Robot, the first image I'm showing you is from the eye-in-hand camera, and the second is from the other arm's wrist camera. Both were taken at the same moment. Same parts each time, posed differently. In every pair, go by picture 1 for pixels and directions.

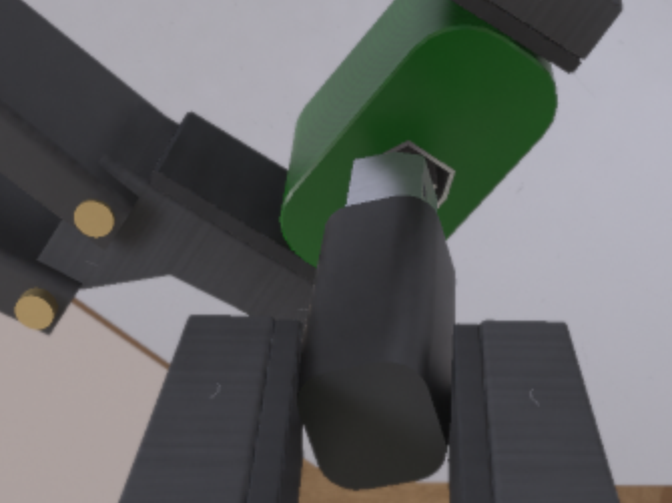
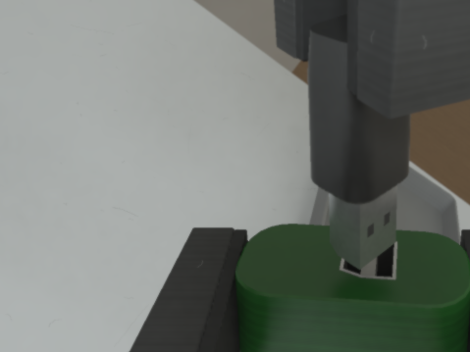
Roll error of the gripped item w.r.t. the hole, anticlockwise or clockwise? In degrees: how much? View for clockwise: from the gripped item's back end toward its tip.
37° clockwise

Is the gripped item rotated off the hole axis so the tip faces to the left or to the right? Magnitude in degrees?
3° right

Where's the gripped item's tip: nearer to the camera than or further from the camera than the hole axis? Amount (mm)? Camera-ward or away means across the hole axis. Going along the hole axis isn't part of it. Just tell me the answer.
2 mm nearer

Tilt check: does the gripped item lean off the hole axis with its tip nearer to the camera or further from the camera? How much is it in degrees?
2° further

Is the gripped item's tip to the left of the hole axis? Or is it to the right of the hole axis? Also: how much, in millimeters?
1 mm left
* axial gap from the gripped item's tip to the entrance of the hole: 4 mm

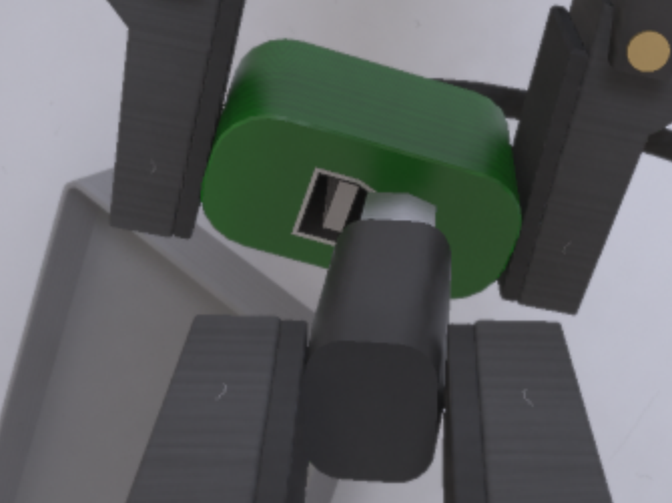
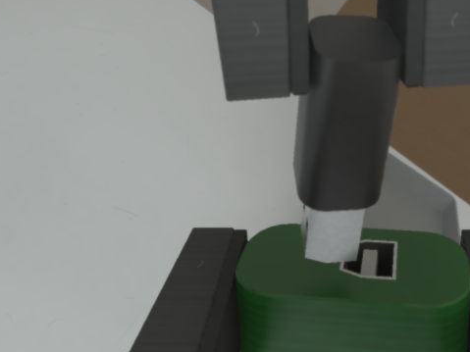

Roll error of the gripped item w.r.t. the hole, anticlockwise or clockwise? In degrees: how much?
17° anticlockwise

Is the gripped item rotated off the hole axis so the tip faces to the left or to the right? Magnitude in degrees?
4° right

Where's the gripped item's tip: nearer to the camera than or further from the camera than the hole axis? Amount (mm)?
2 mm nearer

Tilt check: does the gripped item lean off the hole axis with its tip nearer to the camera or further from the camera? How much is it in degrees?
13° further

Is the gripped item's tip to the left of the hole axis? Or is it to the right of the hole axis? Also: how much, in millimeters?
7 mm right
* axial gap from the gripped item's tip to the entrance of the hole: 5 mm

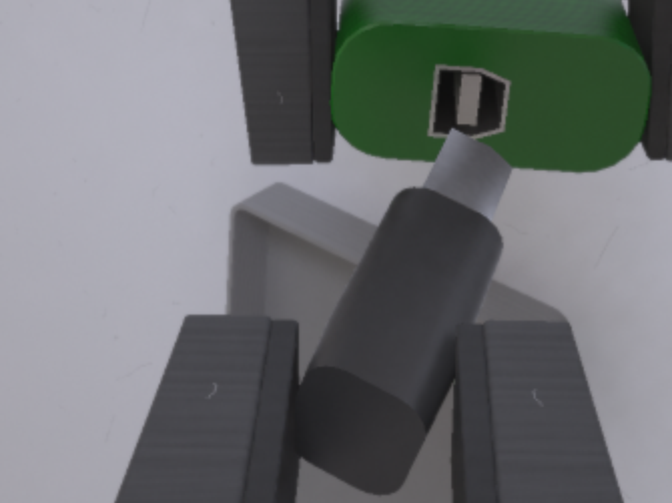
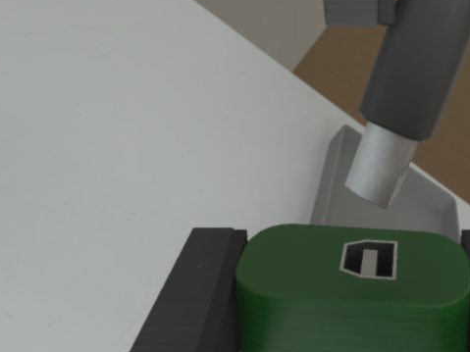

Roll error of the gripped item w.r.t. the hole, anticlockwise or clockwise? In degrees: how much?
14° clockwise

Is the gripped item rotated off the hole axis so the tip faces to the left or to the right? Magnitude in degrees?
19° right

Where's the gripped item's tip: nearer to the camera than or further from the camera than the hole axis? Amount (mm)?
1 mm further

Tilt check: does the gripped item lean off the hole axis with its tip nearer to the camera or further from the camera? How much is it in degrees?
2° nearer

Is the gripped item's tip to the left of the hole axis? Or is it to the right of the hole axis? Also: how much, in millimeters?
0 mm
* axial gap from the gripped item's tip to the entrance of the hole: 11 mm

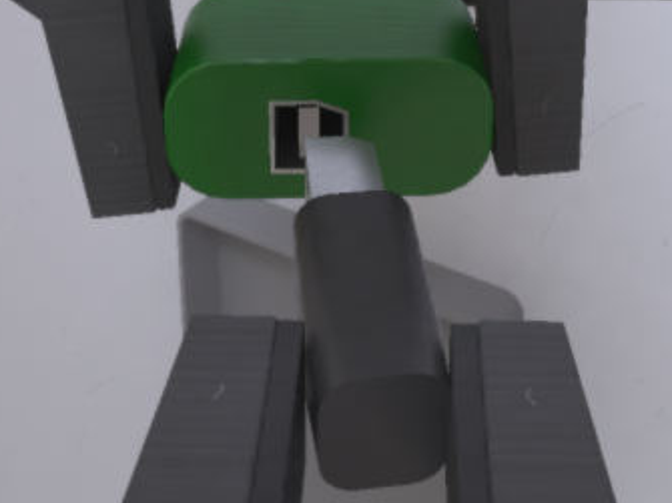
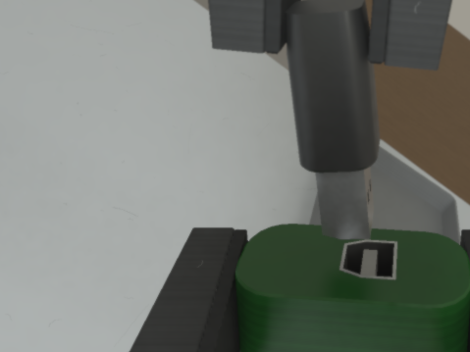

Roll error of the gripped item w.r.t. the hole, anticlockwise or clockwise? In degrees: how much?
0°

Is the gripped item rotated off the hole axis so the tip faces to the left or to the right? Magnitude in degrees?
6° left

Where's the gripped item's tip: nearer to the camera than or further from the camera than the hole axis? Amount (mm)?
0 mm

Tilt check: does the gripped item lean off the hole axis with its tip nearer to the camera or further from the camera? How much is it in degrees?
1° nearer

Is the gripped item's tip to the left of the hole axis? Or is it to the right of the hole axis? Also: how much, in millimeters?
3 mm right
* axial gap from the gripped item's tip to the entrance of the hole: 6 mm

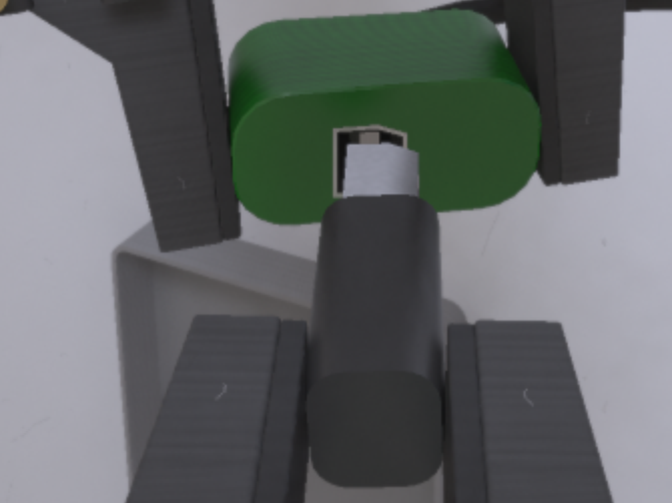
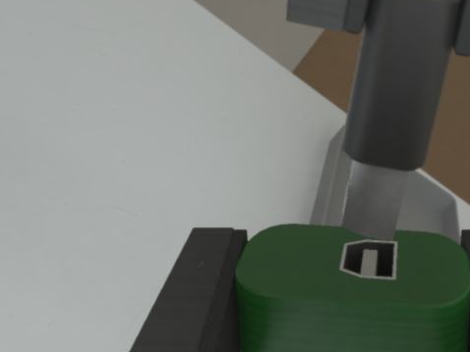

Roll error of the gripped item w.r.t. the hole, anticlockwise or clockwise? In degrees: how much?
3° anticlockwise

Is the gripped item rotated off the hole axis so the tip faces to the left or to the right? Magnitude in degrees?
10° right

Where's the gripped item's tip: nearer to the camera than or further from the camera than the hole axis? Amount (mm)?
4 mm nearer

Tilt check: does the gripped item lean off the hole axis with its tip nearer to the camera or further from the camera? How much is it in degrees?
2° further

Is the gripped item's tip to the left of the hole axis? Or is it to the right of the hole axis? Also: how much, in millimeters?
1 mm right
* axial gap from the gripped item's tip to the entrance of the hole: 10 mm
